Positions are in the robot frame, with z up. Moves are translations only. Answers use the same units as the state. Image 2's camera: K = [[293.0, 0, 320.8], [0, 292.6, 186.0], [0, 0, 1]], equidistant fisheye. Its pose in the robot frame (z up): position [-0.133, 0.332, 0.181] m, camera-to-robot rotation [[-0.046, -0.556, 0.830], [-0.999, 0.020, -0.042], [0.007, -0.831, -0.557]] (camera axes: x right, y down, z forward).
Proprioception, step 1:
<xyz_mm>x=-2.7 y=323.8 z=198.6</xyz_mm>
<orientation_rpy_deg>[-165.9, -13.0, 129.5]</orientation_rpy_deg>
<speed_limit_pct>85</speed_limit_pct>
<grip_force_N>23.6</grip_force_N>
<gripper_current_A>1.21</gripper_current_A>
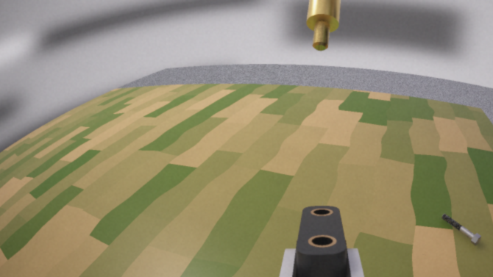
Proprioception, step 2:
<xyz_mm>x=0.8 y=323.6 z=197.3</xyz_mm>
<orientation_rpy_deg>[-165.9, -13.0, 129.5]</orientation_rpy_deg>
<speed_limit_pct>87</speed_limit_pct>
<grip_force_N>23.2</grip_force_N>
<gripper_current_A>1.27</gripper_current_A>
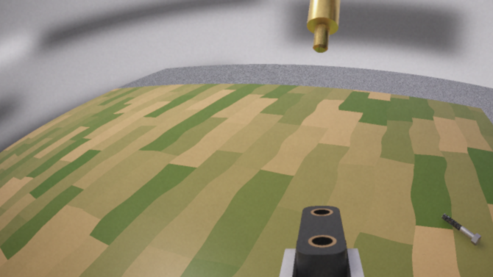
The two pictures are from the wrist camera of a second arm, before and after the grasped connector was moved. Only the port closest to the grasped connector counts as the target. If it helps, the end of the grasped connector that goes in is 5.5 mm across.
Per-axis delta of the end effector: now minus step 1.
x=3.5 y=-0.2 z=-1.3

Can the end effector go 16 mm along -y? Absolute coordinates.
x=0.8 y=307.6 z=197.3

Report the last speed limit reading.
87%
